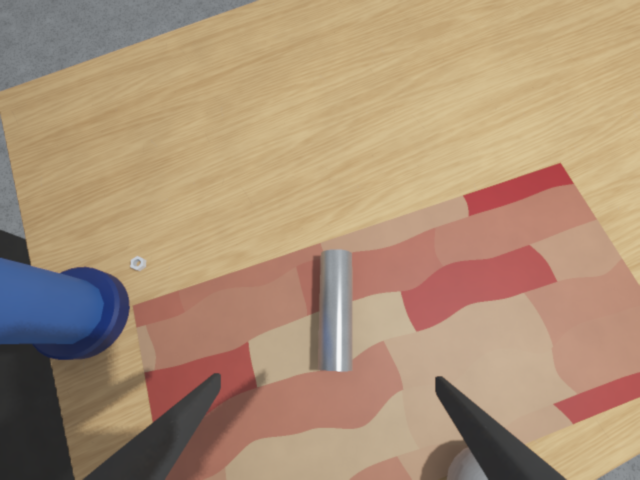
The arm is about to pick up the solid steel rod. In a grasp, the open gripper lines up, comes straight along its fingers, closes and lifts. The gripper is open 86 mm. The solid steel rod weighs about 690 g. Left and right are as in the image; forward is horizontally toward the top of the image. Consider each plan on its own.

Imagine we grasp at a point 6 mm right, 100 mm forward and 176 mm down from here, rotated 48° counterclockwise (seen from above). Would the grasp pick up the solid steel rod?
No

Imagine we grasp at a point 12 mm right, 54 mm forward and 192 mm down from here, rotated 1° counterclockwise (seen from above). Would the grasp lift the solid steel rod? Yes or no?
Yes

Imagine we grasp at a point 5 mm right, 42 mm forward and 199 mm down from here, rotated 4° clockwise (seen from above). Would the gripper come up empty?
No.
